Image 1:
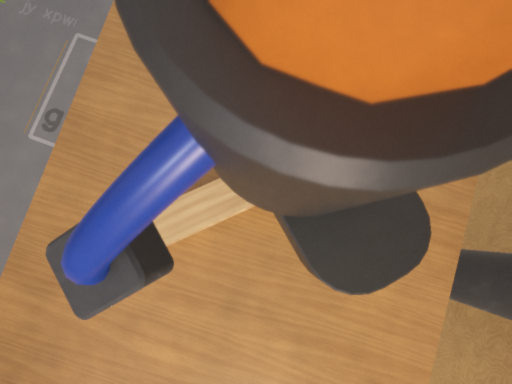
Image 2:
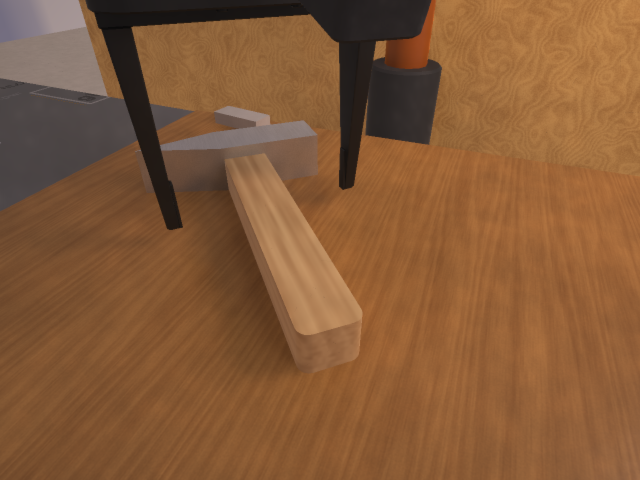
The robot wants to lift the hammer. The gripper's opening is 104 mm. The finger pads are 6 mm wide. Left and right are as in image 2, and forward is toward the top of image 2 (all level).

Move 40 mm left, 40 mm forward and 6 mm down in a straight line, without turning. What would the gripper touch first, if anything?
The hammer
